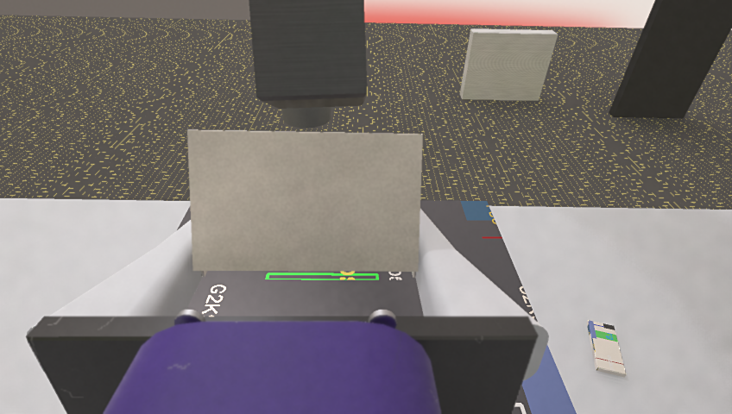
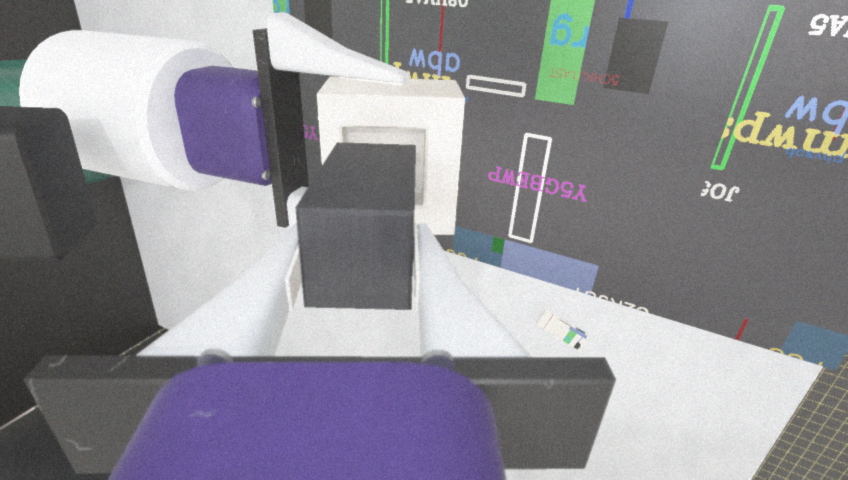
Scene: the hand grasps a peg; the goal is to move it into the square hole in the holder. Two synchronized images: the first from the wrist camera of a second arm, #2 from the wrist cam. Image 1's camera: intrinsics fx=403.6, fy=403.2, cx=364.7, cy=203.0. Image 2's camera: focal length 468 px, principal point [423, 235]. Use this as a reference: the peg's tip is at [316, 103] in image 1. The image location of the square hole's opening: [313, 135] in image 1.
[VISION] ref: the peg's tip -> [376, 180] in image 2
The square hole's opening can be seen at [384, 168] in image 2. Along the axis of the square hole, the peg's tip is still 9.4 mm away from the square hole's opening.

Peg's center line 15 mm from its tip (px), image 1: [313, 51]
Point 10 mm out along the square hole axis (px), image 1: [313, 102]
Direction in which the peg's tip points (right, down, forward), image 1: [0.04, 0.99, 0.16]
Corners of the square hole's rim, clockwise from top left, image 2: [341, 127], [426, 130], [423, 206], [345, 205]
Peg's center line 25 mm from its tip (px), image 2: [370, 204]
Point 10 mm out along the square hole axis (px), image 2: [383, 178]
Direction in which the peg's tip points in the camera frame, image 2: [-0.01, -0.43, 0.90]
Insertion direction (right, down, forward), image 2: [-0.04, -0.48, 0.88]
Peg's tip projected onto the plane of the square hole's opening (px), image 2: [378, 171]
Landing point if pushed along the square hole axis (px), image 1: [316, 135]
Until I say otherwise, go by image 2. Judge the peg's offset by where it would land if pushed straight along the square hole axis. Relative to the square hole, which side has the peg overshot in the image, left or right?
Left
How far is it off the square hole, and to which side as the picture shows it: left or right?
2.3 mm to the left
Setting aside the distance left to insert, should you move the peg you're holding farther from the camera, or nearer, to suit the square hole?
Nearer
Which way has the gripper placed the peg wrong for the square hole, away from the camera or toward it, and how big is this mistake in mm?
Away from the camera, 1.5 mm.
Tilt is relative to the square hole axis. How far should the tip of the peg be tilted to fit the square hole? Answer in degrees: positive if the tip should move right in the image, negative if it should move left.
-2.1°
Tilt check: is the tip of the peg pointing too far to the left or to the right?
right
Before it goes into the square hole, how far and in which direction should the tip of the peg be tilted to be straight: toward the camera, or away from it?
2.9° toward the camera
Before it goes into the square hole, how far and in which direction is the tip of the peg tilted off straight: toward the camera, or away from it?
2.9° away from the camera
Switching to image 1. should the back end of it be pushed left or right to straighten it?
right
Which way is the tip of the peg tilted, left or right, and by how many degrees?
Right, 3.3 degrees
